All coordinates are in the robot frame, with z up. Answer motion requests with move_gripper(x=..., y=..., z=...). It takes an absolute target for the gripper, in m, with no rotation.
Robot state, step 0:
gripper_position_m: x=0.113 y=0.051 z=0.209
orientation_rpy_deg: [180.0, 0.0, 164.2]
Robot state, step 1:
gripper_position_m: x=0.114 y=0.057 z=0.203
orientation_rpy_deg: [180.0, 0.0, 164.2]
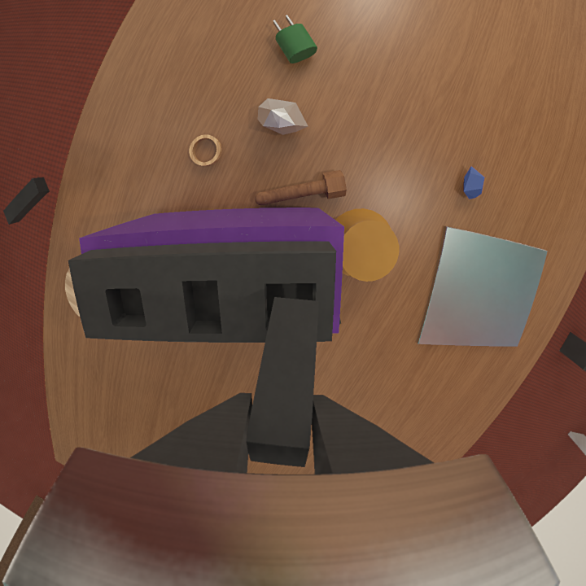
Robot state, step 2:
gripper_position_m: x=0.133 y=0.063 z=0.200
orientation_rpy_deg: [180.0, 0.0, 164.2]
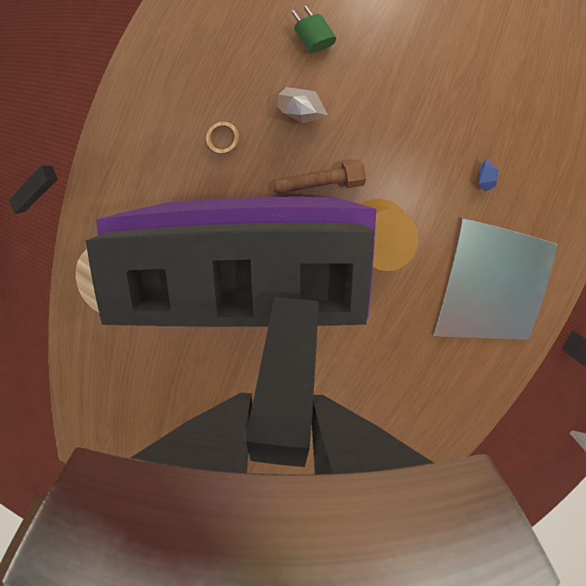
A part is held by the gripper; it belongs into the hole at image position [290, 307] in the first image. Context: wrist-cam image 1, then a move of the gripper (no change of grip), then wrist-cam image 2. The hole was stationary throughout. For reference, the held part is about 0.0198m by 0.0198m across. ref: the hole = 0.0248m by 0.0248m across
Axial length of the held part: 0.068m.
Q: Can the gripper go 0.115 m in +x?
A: move_gripper(x=0.248, y=0.063, z=0.200)
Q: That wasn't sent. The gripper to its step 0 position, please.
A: move_gripper(x=0.113, y=0.051, z=0.209)
